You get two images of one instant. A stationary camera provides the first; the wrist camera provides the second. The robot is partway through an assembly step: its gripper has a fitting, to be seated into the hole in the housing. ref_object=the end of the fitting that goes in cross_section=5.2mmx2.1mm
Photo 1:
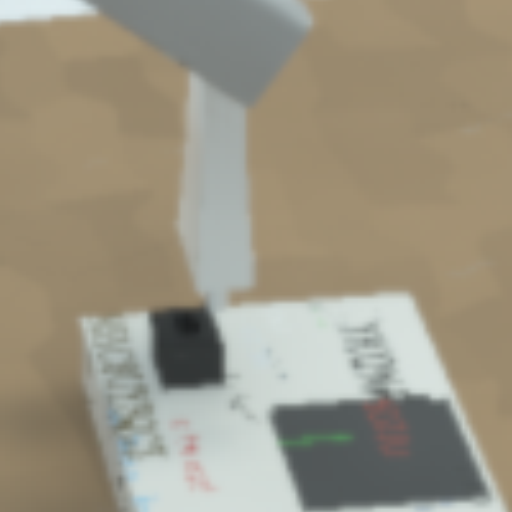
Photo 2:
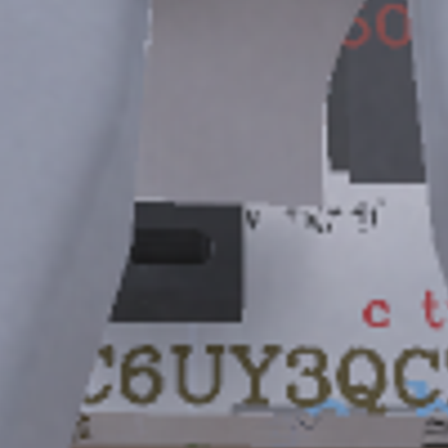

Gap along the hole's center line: 3.1 mm
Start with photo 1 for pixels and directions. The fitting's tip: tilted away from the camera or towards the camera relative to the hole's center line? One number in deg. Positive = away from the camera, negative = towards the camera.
4.7
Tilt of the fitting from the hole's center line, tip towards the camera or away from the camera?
Away
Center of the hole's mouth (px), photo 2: (167, 246)
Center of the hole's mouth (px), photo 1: (186, 324)
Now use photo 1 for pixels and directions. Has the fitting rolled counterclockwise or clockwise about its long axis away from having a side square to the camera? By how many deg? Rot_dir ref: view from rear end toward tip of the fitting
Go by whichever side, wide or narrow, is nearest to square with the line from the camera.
Can't tell exactly from this view: somewhere between 17.0° clockwise and 28.0° counterclockwise. A closer look or another angle would help.
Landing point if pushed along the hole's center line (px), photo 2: (197, 206)
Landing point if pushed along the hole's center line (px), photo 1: (215, 329)
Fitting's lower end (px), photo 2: (197, 188)
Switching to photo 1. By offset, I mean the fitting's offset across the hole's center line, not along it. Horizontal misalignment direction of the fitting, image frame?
right
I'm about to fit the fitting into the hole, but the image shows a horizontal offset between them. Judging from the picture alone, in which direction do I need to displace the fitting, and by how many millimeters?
Left, 2.9 mm.
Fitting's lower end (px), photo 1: (215, 300)
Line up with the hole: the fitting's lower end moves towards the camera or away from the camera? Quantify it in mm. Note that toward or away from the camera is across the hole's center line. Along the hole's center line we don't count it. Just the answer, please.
Away, 1.4 mm
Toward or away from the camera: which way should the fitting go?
Away from the camera
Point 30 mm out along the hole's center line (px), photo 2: (170, 45)
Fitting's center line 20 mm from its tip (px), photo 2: (234, 50)
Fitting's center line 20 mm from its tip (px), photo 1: (217, 116)
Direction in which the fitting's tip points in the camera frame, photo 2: [-0.12, 0.44, 0.89]
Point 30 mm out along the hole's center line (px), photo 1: (181, 36)
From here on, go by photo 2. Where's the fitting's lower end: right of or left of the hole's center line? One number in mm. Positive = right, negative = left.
1.7
